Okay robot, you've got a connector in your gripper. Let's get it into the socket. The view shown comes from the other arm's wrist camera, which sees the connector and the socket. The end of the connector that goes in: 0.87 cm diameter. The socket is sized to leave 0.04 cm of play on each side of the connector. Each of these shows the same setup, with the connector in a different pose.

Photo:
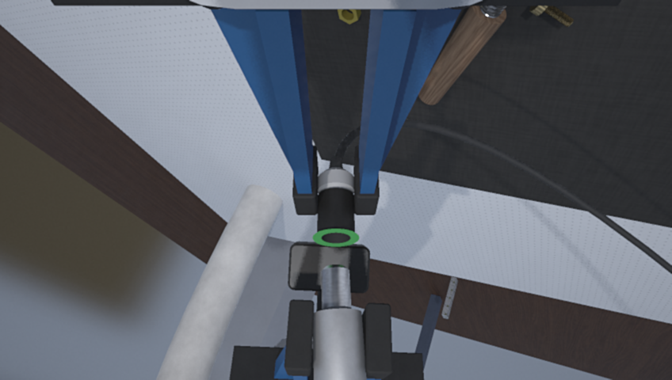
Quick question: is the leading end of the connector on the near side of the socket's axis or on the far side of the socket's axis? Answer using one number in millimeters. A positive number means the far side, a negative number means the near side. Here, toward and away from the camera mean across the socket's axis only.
0.1

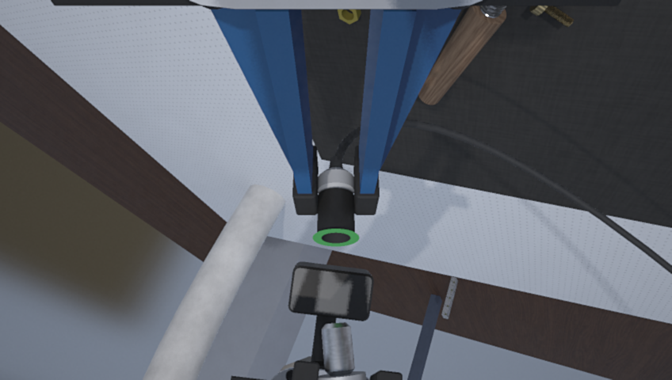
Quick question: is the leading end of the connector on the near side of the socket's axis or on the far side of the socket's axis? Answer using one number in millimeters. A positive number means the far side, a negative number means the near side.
2.2

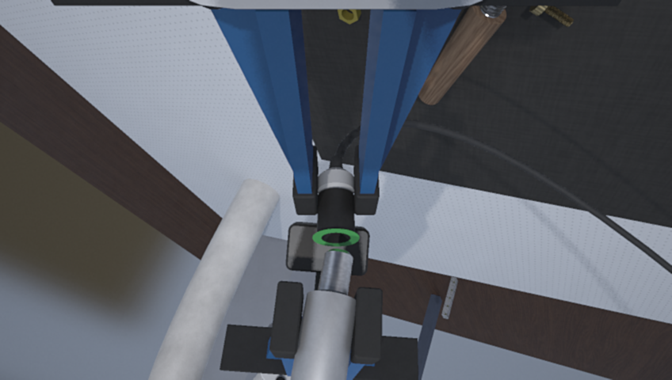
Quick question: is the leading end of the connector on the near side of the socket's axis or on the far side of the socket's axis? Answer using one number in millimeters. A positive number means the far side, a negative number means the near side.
-5.3

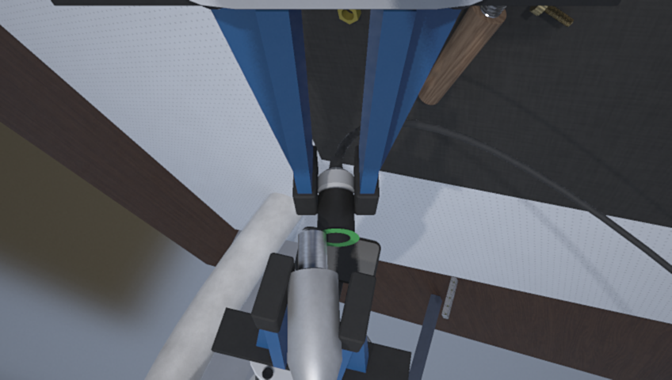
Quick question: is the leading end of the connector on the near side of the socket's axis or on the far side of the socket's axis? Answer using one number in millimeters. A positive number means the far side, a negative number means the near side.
-6.2

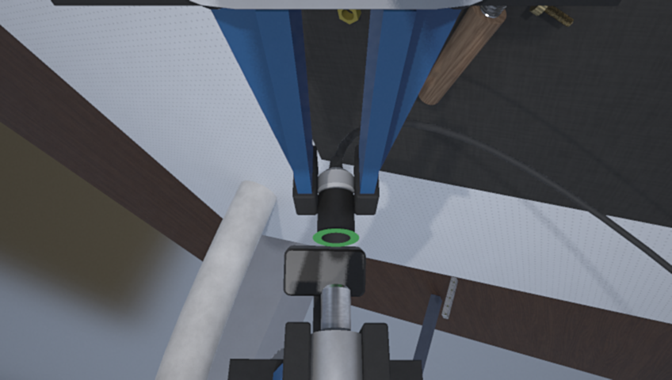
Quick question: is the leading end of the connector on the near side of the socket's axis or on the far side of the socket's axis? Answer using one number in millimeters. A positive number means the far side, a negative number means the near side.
0.0

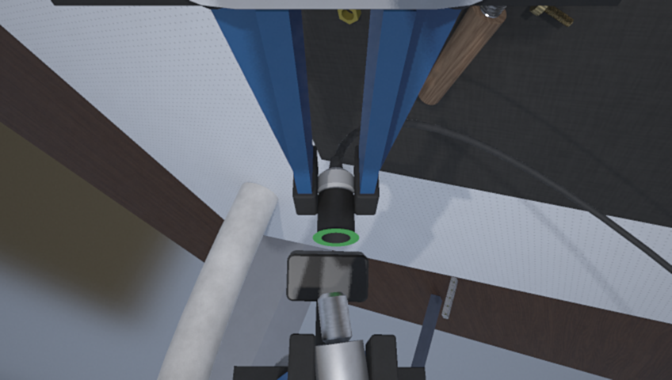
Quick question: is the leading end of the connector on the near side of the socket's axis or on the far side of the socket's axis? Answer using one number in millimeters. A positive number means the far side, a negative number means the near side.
-1.5

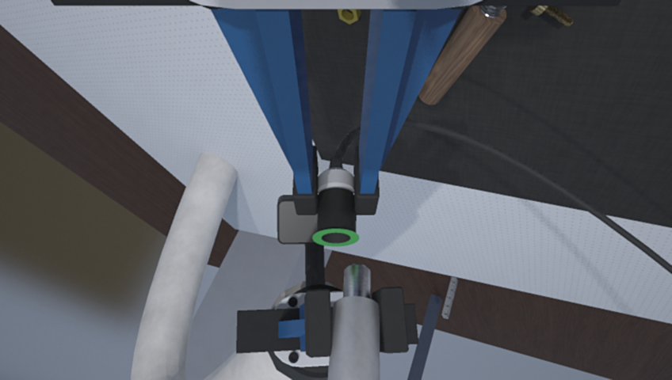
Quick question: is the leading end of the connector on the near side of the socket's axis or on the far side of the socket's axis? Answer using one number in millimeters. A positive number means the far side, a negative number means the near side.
11.0
